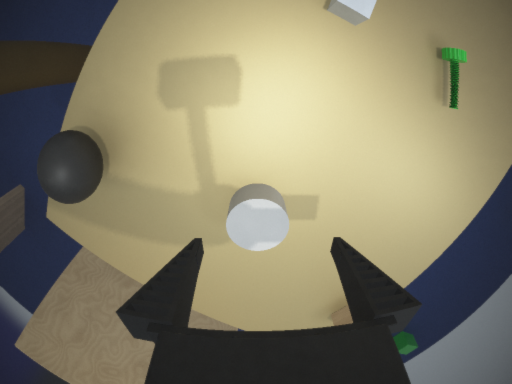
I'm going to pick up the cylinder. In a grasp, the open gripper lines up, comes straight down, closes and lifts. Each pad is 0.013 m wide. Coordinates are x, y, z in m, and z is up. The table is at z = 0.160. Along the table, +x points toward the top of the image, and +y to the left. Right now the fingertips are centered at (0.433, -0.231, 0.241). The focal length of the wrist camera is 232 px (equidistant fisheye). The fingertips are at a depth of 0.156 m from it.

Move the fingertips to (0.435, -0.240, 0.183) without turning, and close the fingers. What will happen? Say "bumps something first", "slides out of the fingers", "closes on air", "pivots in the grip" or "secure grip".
slides out of the fingers

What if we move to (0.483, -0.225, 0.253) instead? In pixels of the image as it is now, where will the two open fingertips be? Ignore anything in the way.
(178, 188) and (340, 188)

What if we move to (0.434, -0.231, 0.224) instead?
(206, 230) and (325, 229)
